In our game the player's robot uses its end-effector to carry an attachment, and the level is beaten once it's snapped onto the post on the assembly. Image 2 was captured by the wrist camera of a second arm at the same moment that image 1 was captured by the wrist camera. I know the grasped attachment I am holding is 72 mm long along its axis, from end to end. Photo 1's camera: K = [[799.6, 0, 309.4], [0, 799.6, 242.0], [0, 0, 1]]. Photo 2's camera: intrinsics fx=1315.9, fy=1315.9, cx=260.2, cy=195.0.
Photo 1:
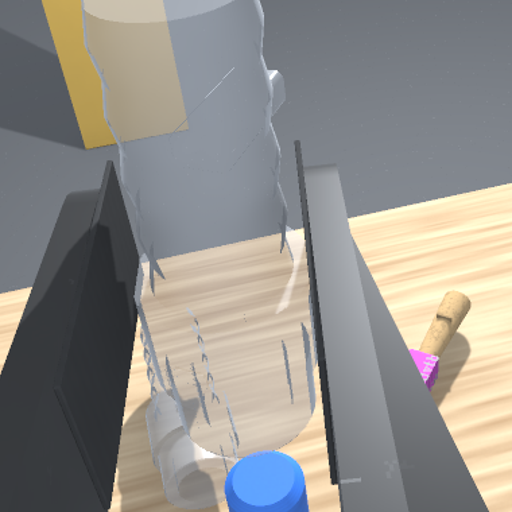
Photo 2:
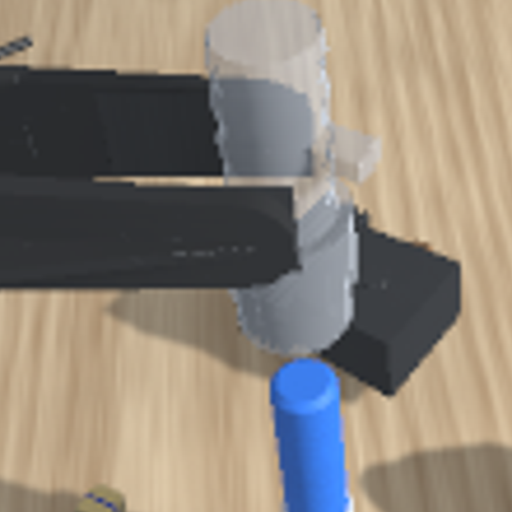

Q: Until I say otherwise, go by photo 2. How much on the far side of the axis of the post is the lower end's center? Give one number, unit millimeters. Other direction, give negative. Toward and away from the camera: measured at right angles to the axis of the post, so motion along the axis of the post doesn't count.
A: 0
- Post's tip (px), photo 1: [263, 478]
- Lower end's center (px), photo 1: [248, 402]
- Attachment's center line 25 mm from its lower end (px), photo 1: [226, 293]
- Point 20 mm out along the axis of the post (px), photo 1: [249, 408]
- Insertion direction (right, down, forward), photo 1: [0.08, 0.78, 0.62]
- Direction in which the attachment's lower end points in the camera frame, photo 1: [0.08, 0.78, 0.62]
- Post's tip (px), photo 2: [302, 380]
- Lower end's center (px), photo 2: [295, 313]
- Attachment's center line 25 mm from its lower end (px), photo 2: [285, 227]
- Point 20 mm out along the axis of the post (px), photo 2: [296, 319]
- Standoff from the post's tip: 22 mm
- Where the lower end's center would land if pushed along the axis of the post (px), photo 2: [302, 380]
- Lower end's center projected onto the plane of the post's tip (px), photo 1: [263, 478]
